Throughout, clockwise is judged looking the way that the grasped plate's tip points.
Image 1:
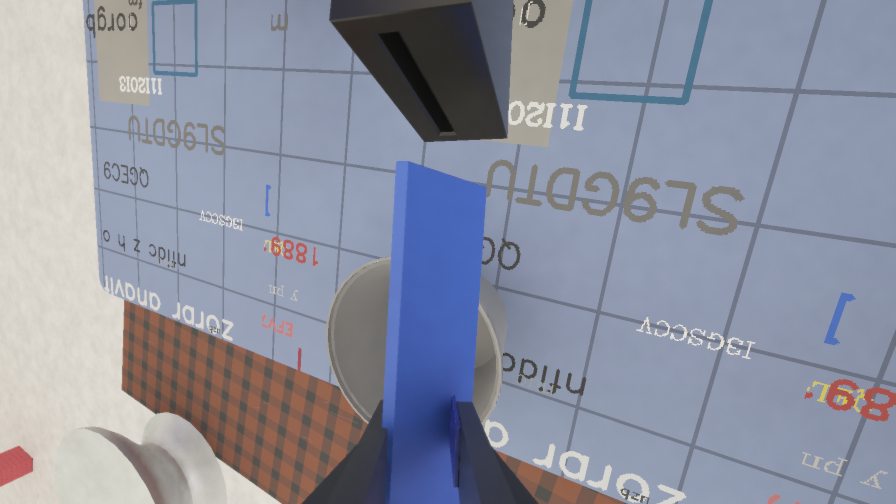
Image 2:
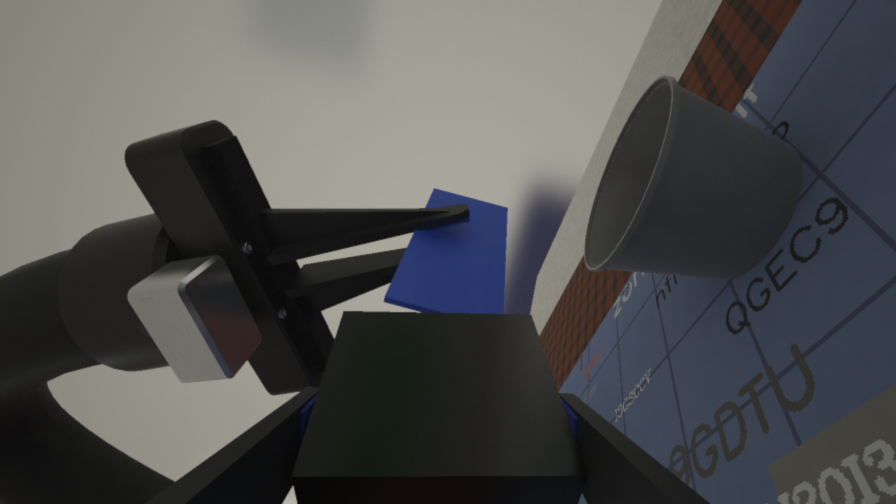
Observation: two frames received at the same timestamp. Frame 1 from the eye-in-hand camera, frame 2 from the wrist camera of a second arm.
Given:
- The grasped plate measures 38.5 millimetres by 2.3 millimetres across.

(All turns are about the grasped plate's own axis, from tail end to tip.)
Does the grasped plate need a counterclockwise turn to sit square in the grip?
no
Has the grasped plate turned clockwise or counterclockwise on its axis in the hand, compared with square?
counterclockwise
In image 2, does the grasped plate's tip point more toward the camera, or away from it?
toward
